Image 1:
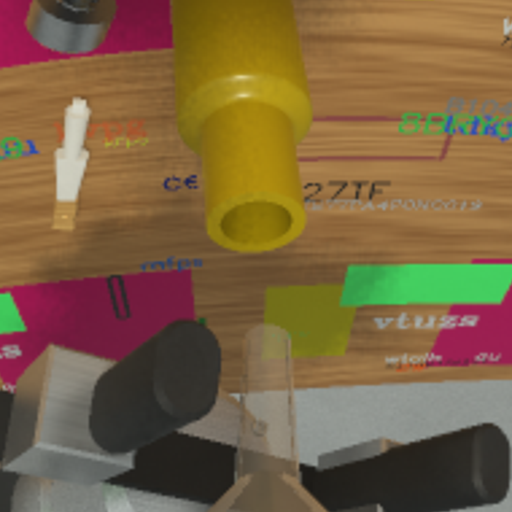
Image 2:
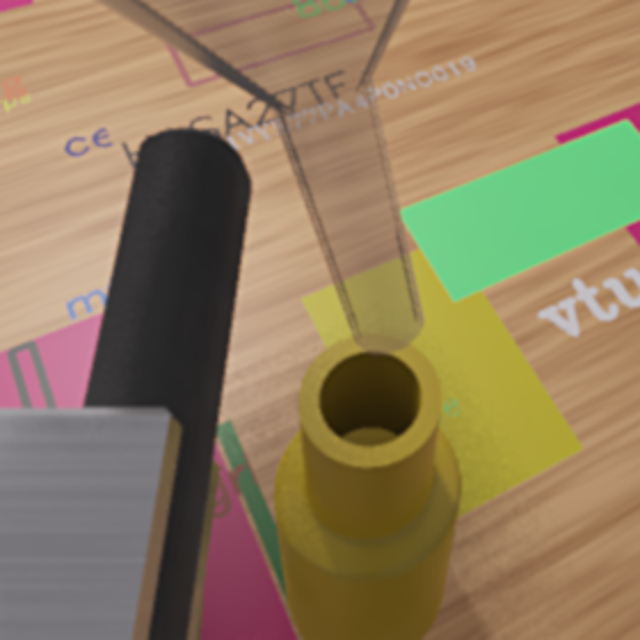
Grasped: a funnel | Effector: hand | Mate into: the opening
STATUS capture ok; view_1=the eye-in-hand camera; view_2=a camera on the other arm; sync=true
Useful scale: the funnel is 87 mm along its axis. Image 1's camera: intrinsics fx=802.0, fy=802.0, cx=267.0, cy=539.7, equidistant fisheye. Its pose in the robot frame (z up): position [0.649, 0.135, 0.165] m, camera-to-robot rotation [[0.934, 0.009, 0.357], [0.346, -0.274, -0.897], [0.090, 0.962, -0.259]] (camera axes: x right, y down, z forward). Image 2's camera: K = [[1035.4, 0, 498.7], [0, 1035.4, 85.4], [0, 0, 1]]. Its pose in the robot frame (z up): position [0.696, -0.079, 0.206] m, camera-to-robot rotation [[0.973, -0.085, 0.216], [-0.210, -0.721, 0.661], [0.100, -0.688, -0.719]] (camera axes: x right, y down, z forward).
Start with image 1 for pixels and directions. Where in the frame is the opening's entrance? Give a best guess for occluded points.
(256, 223)
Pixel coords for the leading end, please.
(267, 341)
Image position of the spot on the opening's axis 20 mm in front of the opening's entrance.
(264, 295)
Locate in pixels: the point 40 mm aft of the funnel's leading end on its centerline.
(267, 488)
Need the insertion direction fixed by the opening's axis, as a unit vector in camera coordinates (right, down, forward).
[-0.09, -0.96, 0.26]
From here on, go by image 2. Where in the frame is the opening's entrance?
(370, 397)
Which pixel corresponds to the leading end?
(388, 326)
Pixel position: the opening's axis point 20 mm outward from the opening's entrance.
(372, 332)
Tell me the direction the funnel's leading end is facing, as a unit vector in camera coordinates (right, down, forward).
[0.14, 0.82, 0.55]
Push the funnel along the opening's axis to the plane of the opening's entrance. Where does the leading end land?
(384, 421)
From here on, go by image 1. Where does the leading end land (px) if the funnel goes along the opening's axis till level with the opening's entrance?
(256, 235)
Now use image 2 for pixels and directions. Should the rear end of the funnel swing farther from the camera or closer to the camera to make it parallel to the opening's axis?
Closer
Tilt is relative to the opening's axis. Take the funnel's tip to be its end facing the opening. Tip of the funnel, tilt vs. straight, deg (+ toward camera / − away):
13°
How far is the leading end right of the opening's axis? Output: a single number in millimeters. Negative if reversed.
2.3
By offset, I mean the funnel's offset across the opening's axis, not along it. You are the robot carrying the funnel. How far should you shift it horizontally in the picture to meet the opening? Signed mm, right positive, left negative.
-2.3 mm
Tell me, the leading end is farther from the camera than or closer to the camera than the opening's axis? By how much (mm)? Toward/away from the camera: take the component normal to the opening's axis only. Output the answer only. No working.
Closer, 4.1 mm
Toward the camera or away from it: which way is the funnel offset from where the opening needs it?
Toward
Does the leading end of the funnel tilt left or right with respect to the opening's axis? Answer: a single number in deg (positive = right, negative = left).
13
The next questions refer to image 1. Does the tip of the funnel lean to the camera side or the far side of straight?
It leans to the far side, by 18°.
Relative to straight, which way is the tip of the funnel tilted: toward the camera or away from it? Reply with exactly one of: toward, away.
away
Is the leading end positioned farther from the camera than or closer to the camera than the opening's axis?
Farther
